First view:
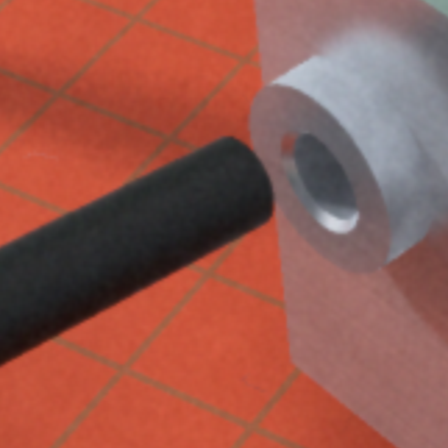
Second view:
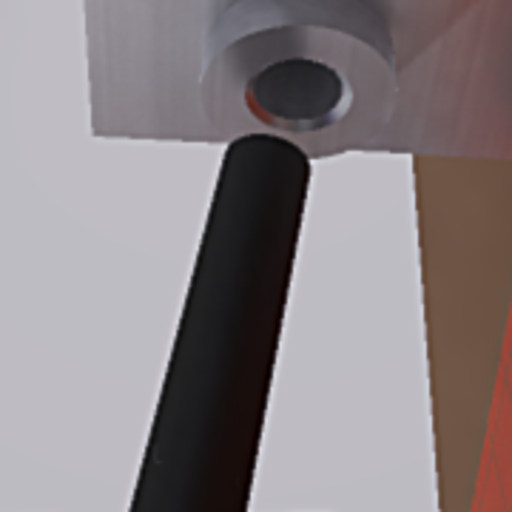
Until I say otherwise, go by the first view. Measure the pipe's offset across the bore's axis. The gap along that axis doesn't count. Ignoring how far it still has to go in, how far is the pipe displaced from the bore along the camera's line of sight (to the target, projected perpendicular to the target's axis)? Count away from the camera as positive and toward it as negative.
-0.6 mm

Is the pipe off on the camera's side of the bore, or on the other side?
the camera's side

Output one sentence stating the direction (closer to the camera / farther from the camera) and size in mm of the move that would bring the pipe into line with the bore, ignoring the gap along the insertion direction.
Move it 0.6 mm farther from the camera.

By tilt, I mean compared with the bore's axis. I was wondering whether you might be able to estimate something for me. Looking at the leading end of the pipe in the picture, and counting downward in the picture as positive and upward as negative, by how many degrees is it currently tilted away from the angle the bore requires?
+4°

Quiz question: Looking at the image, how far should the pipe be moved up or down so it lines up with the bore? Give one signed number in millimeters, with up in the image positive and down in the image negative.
-4.6 mm

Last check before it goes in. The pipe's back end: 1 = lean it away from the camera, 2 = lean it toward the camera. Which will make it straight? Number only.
1

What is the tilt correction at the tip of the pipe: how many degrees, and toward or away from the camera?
8° toward the camera

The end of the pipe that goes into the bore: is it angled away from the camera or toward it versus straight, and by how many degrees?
Away from the camera, 8°
